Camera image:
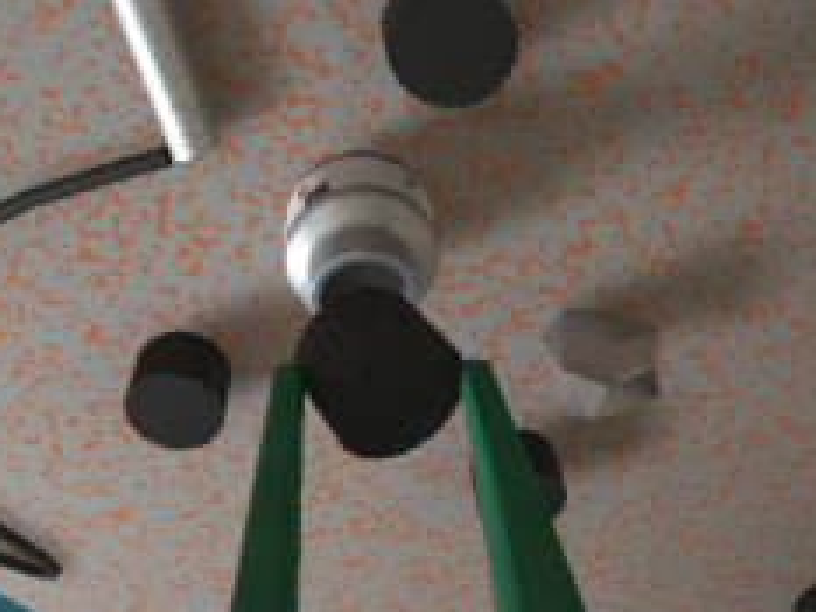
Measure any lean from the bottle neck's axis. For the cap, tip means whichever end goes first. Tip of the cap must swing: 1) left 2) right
2

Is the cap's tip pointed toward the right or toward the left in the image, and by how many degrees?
Toward the left, 24.7°

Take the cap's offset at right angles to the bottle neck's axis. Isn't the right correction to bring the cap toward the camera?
Yes

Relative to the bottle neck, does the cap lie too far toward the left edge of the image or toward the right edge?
It lies too far toward the left edge.
